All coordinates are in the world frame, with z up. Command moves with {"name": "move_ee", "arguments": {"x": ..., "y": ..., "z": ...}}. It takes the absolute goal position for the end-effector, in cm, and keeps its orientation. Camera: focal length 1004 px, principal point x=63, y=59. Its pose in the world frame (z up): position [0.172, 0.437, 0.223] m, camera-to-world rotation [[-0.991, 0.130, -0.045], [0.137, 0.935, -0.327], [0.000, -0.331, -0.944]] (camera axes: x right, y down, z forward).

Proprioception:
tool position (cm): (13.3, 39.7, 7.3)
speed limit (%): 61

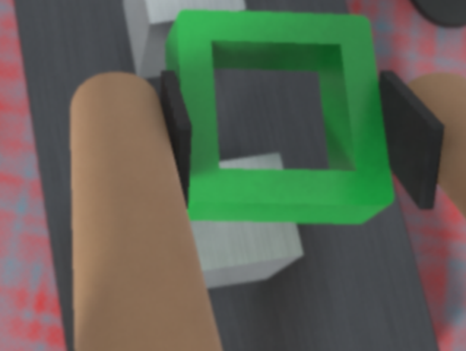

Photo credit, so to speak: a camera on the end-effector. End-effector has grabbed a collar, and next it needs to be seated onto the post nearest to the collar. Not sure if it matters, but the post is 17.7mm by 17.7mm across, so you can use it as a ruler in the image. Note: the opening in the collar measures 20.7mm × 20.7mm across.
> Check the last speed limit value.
61%
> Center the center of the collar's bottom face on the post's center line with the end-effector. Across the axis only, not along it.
{"name": "move_ee", "arguments": {"x": 13.7, "y": 40.8, "z": 7.3}}
